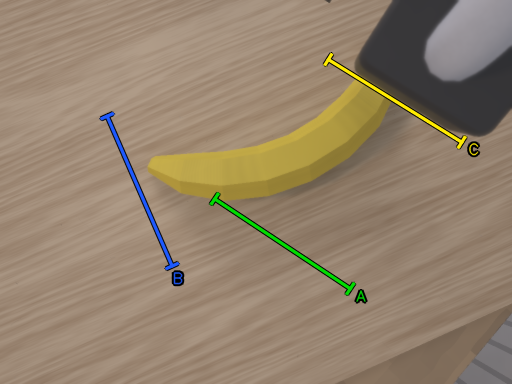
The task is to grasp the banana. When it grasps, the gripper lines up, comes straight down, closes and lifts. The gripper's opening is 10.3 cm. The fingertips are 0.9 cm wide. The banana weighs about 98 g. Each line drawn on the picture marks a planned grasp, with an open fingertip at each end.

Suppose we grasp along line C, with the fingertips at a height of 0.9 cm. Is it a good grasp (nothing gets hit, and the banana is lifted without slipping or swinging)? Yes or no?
Yes
